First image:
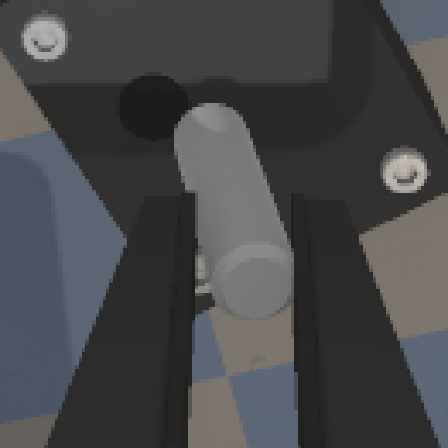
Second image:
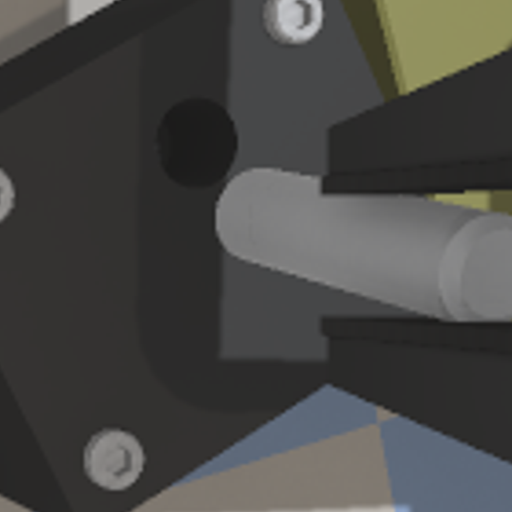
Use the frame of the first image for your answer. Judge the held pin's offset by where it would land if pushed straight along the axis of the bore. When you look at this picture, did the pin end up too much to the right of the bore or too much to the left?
right

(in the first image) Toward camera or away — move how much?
1 mm away from the camera.

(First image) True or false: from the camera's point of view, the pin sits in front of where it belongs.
True

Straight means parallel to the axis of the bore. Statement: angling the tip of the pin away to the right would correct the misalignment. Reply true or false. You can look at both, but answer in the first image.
true

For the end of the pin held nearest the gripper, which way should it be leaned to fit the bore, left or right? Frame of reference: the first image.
left

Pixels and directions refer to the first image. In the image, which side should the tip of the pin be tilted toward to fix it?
Right
